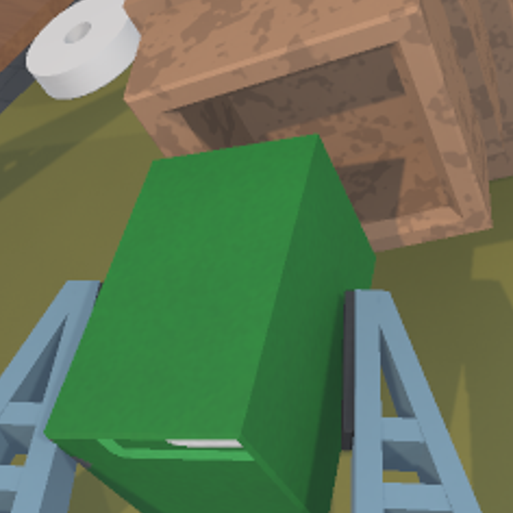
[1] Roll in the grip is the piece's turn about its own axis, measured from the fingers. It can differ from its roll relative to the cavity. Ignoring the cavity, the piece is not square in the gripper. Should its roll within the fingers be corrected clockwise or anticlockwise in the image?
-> Clockwise
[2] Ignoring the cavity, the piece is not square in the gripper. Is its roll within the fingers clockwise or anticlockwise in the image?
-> Anticlockwise
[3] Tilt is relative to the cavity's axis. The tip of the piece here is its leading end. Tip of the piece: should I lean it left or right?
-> Left.
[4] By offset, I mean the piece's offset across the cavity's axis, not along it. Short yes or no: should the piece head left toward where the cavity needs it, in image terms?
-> No
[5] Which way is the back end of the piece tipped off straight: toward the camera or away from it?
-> The back end is tipped away from the camera.
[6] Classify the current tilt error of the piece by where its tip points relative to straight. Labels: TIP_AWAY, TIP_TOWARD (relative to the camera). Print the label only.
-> TIP_TOWARD
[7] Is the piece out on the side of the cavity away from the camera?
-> Yes
